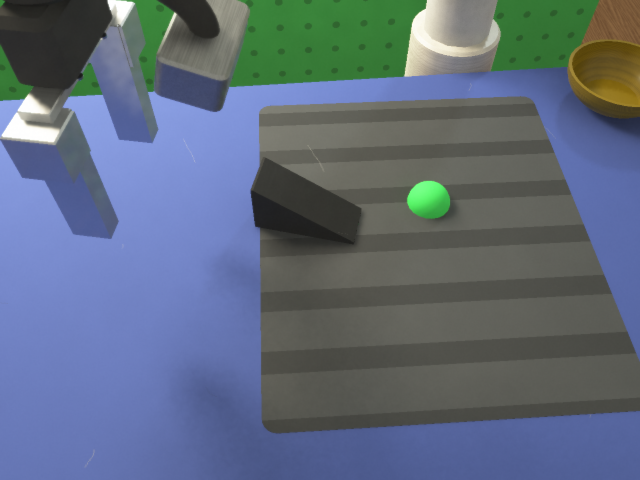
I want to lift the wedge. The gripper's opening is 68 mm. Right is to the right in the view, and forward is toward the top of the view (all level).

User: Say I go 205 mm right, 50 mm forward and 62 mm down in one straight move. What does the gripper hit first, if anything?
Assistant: Nothing
